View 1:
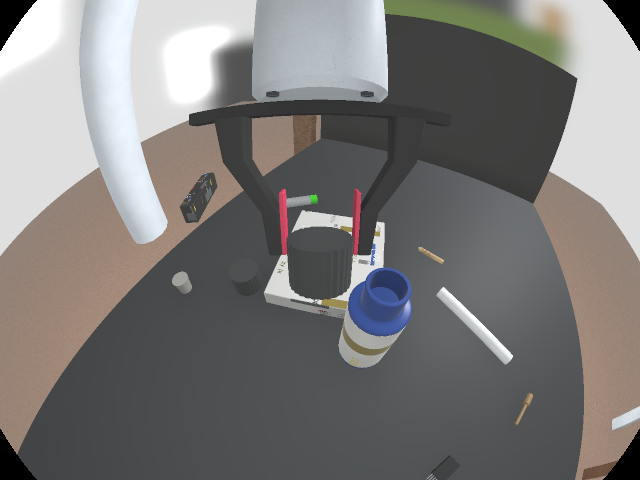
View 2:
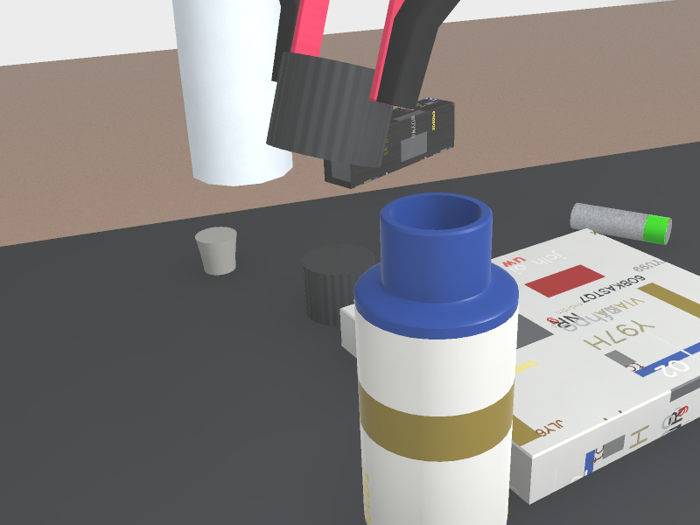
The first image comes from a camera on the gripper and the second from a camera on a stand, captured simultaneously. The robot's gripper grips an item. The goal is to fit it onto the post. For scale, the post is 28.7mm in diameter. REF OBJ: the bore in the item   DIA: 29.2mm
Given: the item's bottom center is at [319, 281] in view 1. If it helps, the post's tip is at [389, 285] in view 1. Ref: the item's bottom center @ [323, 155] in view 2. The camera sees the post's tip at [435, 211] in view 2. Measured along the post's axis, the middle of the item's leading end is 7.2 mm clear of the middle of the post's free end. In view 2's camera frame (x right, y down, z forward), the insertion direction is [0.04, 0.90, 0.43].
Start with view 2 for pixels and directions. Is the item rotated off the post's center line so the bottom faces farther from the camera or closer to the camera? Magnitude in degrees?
15° closer

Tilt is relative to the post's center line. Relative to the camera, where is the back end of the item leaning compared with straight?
Away from the camera

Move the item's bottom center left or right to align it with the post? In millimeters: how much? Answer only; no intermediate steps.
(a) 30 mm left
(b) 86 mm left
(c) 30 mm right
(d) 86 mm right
c

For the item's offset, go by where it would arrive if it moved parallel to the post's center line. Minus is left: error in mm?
-30 mm

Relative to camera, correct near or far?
Near

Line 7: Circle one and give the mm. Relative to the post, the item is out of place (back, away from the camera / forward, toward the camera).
Back, away from the camera, 28 mm
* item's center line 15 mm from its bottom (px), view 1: [319, 256]
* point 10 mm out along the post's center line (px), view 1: [393, 275]
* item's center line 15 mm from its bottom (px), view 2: [334, 102]
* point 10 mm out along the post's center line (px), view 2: [435, 174]
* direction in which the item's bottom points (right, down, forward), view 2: [-0.20, 0.96, 0.19]
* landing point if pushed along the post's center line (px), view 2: [324, 179]
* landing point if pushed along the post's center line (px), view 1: [319, 288]

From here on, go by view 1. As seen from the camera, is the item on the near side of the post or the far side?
near
